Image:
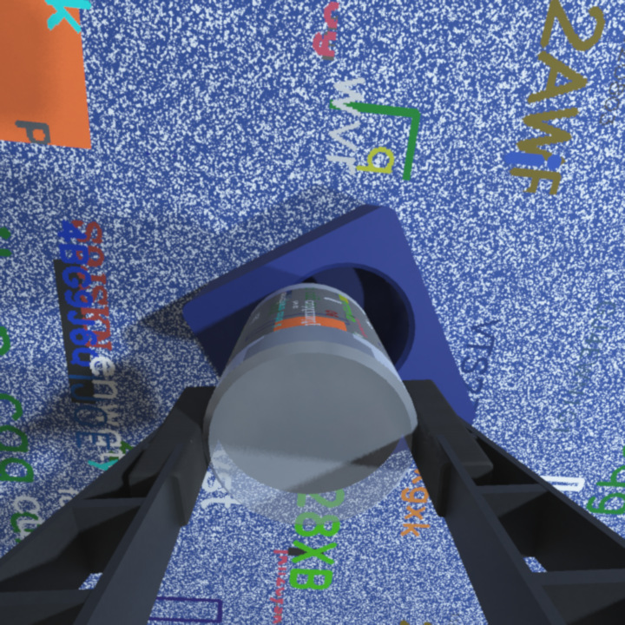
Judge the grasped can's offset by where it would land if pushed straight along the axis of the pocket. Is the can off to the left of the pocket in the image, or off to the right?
It's off to the left.
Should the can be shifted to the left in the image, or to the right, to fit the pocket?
It should be shifted to the right.
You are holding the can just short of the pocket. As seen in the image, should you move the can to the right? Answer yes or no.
Yes
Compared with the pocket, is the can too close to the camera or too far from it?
Too far
